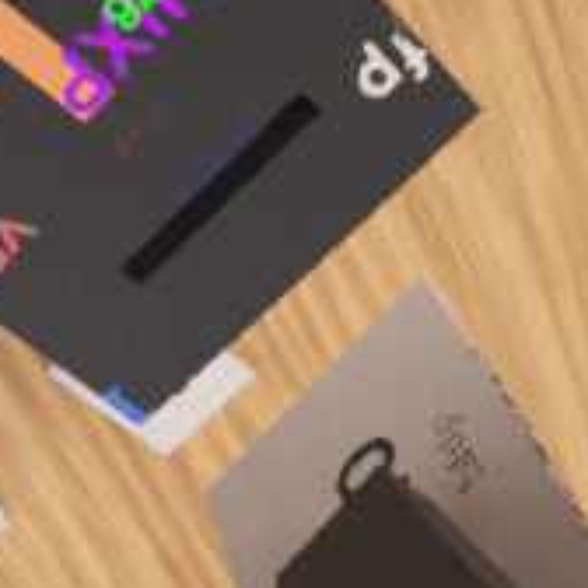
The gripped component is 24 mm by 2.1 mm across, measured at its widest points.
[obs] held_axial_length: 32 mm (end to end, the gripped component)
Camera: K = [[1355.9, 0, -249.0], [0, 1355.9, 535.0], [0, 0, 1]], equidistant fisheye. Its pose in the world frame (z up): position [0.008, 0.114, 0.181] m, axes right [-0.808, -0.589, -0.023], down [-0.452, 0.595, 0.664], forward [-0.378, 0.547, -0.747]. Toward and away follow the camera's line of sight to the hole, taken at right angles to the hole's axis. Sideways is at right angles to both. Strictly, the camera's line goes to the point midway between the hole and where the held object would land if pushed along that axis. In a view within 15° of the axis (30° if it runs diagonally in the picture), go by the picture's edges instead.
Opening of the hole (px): (219, 191)
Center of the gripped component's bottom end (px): (317, 392)
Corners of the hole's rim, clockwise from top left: (118, 269), (301, 91), (321, 111), (139, 286)
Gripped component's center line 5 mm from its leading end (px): (339, 434)
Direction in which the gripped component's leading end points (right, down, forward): [0.01, -0.67, 0.74]
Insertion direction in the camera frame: [0.02, -0.66, 0.75]
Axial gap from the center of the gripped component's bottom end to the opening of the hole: 34 mm
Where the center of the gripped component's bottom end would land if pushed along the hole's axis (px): (207, 183)
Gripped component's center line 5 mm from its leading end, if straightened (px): (338, 433)
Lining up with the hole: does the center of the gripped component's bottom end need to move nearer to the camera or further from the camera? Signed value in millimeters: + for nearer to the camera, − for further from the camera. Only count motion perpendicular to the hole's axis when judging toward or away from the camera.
-1
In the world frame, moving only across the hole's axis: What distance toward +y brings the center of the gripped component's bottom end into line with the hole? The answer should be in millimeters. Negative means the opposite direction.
0
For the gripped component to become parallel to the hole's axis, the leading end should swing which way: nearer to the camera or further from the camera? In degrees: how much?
Further, 1 deg
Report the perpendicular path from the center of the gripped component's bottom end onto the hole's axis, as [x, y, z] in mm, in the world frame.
[-1.5, -0.2, 0.0]
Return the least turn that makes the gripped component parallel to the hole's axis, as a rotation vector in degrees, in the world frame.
[0, 1, 0]
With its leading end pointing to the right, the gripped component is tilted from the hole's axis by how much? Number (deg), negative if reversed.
0
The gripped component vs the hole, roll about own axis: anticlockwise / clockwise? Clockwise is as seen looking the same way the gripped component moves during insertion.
Anticlockwise
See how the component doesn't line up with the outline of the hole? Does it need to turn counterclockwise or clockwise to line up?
clockwise
